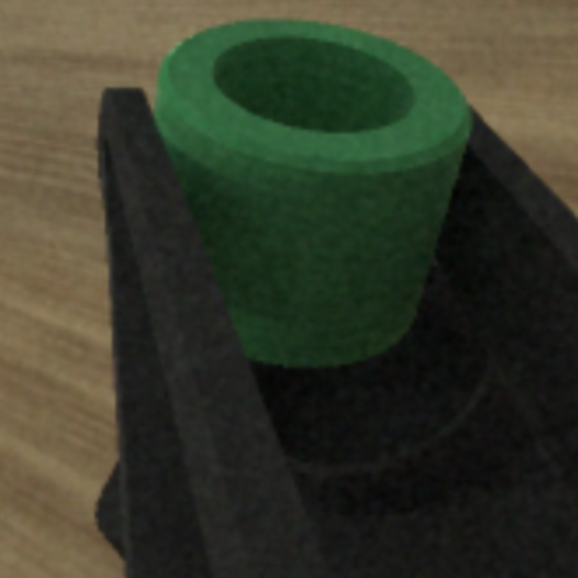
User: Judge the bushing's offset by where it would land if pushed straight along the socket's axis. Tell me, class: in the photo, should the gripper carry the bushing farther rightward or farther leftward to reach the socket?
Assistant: It should carry it farther rightward.

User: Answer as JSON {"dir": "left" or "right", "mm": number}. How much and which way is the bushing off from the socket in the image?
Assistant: {"dir": "left", "mm": 4}

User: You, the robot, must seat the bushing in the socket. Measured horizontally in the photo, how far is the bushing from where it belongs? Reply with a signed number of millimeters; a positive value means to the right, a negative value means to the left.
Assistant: -4 mm

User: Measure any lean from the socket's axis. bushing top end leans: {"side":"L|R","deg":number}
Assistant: {"side":"R","deg":31}

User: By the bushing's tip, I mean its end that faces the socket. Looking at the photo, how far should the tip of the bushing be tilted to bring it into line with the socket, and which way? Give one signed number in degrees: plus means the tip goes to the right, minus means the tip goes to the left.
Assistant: 31°
